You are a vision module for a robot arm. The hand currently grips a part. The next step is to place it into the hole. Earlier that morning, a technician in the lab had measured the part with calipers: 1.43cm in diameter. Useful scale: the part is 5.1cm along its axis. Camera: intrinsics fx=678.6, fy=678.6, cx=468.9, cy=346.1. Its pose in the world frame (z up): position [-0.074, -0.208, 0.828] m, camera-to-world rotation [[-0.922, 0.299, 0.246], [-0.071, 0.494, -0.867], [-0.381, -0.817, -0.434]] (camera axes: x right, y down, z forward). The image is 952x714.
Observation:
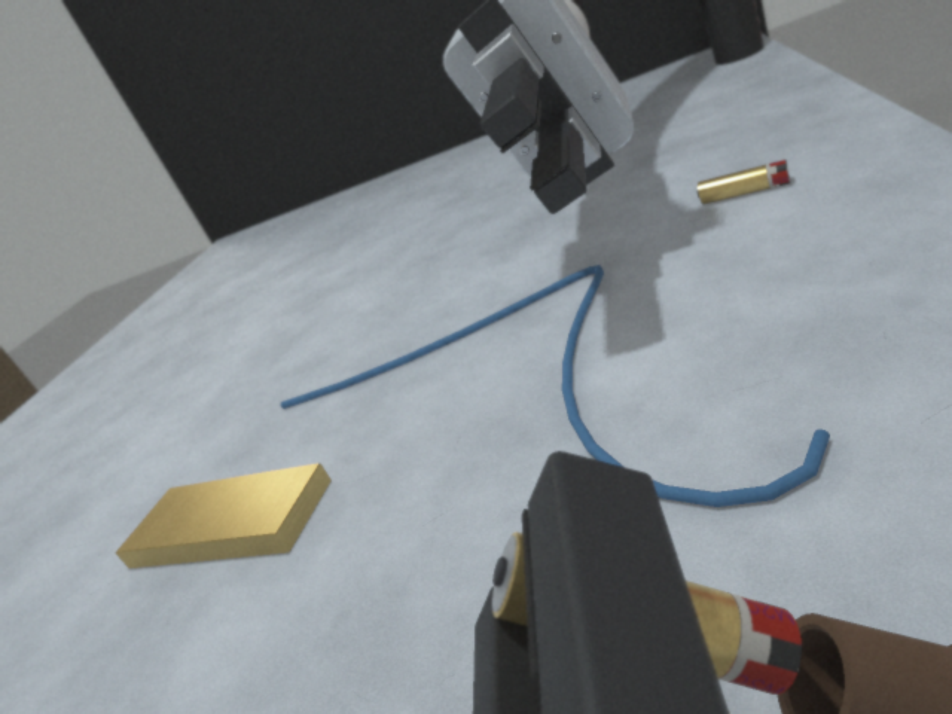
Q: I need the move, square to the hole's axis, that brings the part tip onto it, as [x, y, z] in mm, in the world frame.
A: [1.6, 1.8, -2.0]
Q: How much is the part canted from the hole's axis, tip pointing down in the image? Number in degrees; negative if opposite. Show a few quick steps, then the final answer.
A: Tip at (778, 650)
50 mm back along its center line: (503, 572)
If it were straight, that would be at (501, 583)
The difference has a component of 10.6 px up in the image
At about 6.2 px/mm, that's 10.6 / 6.2 = 1.7 mm
Its tail end leans asin(1.7 / 50) = 2° that way, so its tip points down in the image
=> 2
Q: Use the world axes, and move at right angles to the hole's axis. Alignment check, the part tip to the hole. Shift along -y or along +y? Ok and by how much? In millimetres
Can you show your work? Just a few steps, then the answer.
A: Move down in the image ≈ 3.0 mm, along [0.40, 0.75, -0.53]
Move farther from the camera ≈ 0.7 mm, along [0.46, -0.66, -0.60]
y: 3.0 × 0.75 + 0.7 × -0.66 = 1.8 mm
=> +y, 1.8 mm
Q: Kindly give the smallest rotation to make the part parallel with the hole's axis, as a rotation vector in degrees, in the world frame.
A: [-1, 1, 1]
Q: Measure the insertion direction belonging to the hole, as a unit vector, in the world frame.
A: [-0.79, 0.00, -0.61]
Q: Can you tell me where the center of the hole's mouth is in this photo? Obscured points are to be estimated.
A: (810, 677)
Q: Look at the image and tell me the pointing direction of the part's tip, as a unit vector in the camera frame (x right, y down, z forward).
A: [0.96, 0.29, 0.05]
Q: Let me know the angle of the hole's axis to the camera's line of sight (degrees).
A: 56°
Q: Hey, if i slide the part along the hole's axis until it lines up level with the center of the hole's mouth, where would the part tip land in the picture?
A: (814, 659)
